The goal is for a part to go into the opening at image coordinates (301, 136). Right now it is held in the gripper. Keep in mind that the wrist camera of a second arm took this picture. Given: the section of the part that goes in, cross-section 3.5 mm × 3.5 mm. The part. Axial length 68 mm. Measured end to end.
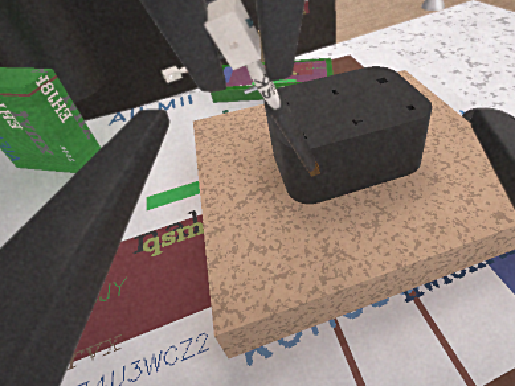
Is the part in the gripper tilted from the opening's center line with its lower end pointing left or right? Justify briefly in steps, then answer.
Lower end at (315, 171)
50 mm back along its center line: (255, 67)
If it were straight, that would be at (305, 46)
The difference has a component of 51.7 px left
At about 3.64 px/mm, that's 51.7 / 3.64 = 14.2 mm
Its top leans asin(14.2 / 50) = 16° that way, so its lower end points right
=> Right

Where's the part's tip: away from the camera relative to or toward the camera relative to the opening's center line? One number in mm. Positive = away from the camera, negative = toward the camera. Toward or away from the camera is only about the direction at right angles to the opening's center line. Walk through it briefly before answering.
Lower end at (315, 171), opening at (301, 136)
Gap along the axis ≈ 0.7 mm
Pushed straight in, it lands at (315, 173)
Its miss has a component of 37.3 px toward the camera
Scale that way ≈ 1.7 px/mm
Offset = 37.3 / 1.7 = 21.9 mm
=> -21.9

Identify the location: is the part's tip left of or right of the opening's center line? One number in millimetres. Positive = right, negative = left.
4.3

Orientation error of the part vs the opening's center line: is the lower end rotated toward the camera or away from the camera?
Away

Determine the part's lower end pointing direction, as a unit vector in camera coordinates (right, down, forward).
[0.35, 0.65, 0.68]
